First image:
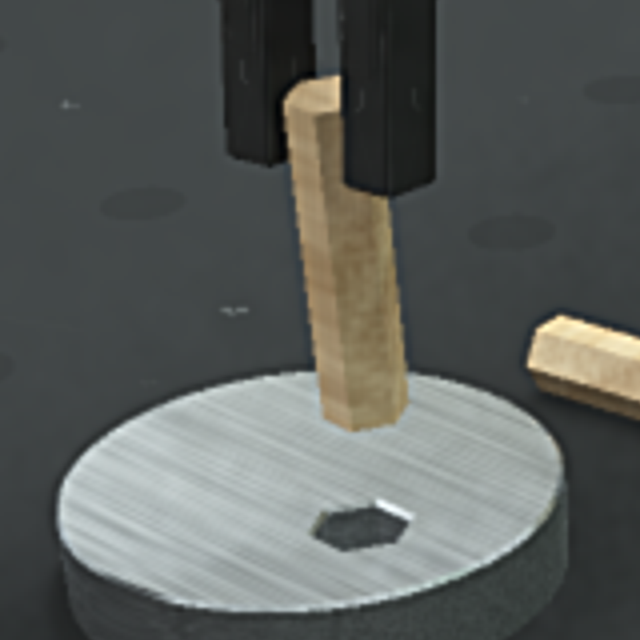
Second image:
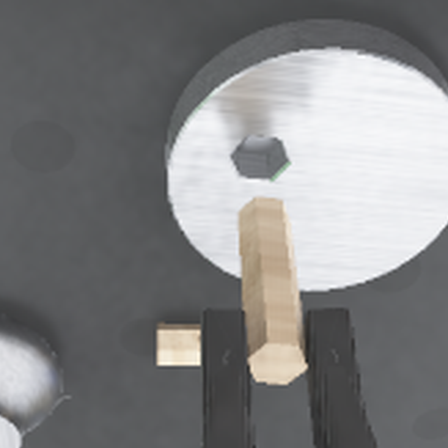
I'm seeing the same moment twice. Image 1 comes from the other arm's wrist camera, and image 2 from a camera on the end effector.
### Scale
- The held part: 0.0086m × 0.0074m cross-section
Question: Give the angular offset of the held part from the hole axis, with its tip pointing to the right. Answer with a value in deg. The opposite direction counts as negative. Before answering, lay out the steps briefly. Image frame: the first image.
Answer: Tip at [366, 410]
30 mm back along its center line: [332, 121]
If it were straight, that would be at [337, 114]
The difference has a component of 5.7 px to the left
At about 11.0 px/mm, that's 5.7 / 11.0 = 0.5 mm
Its back end leans asin(0.5 / 30) = 1° that way, so its tip points to the right
=> 1
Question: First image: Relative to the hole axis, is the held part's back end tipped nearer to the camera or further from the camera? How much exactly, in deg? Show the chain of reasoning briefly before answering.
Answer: If it were straight, the held part would be seen about 64° from end-on
It's seen about 61° from end-on
Its back end leans 64 - 61 = 3° nearer to the camera, so its tip points further from the camera
=> 3 degrees nearer
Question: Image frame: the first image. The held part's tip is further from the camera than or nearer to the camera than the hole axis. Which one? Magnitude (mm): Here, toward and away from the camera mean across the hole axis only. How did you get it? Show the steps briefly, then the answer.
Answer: The first image: tip at [366, 410], hole at [360, 525]
The second image: tip at [263, 216], hole at [259, 160]
Let g be the gap along the axis, d the offset away from the first image's camera, and s the offset to the right in the first image
s ≈ 1.6 mm
In the first image it looks 11.0 mm out along the axis: 0.88 g + 0.47 d = 11.0
In the second image it looks -0.5 mm across the axis (right is positive): 0.56 d - 0.83 s = -0.5
Solving: g = 11.7 mm, d = 1.5 mm
=> 1.5 mm further
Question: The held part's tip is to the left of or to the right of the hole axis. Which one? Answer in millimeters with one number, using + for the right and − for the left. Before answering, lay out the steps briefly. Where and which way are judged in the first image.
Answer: Tip at [366, 410], hole at [360, 525]
Gap along the axis ≈ 11.6 mm
Pushed straight in, it lands at [376, 516]
Its miss has a component of 16.4 px to the right
Scale that way ≈ 10.14 px/mm
Offset = 16.4 / 10.14 = 1.6 mm
=> 1.6
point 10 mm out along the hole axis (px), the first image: [351, 434]
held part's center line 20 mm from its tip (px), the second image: [271, 301]
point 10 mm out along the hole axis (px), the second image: [264, 198]
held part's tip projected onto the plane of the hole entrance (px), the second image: [258, 171]
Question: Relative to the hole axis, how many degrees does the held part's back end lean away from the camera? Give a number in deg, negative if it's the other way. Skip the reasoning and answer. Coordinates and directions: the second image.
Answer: -3
